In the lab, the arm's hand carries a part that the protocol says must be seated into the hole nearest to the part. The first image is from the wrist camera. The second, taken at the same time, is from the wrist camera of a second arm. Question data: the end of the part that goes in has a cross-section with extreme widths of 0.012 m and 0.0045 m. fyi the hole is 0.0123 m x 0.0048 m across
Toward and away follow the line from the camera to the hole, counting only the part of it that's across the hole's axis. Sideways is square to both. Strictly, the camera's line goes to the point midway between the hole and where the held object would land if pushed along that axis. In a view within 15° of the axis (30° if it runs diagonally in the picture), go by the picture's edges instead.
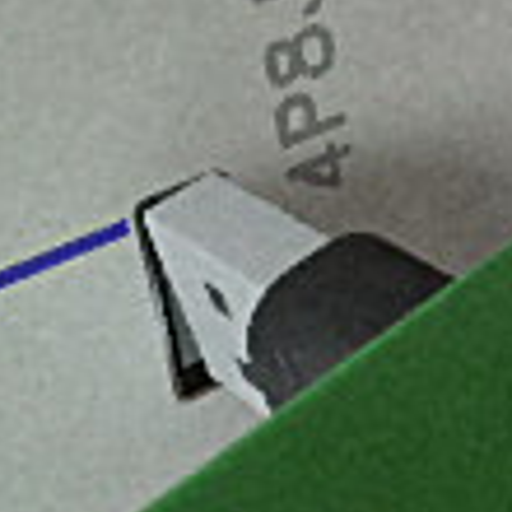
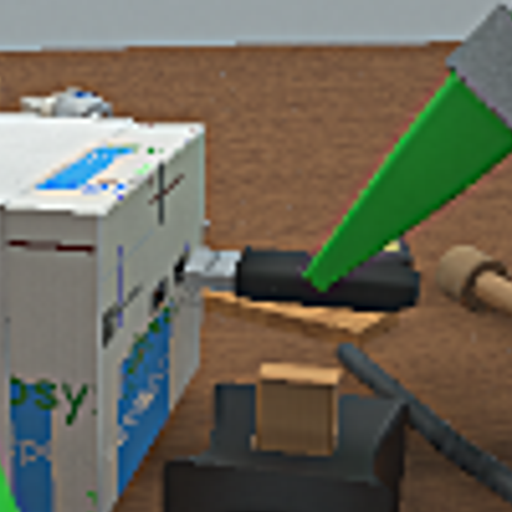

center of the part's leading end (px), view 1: (211, 275)
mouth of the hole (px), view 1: (201, 287)
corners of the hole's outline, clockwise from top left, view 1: (139, 208), (219, 174), (257, 360), (182, 399)
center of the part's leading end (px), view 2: (189, 267)
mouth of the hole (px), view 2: (180, 268)
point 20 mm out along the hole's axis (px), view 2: (267, 275)
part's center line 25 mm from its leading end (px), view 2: (296, 278)
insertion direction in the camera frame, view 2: [-0.96, -0.06, 0.28]
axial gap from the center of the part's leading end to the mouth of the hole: 1.7 mm
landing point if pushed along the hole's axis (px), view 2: (182, 267)
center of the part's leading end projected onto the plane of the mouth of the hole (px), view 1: (195, 265)
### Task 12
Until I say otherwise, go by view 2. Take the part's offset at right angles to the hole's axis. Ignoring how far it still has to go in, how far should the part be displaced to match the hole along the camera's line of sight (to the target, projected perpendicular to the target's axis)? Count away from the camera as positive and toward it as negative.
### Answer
-1.4 mm
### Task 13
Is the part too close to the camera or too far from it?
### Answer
Too far
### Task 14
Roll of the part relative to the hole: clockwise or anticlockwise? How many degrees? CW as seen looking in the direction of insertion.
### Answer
10° anticlockwise
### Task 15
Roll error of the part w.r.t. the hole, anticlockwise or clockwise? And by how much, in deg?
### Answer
10° anticlockwise
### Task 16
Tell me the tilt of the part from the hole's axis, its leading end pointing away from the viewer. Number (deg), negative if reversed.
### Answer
3
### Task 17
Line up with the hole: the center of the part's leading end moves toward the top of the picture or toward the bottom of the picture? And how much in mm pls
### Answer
0.4 mm down
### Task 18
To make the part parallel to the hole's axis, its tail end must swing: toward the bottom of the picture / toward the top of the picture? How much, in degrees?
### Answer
1° up
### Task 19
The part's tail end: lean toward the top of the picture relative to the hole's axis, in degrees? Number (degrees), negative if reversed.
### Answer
-1
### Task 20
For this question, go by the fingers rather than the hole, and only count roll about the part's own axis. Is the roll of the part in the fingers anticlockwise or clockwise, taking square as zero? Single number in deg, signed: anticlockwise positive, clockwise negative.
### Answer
21
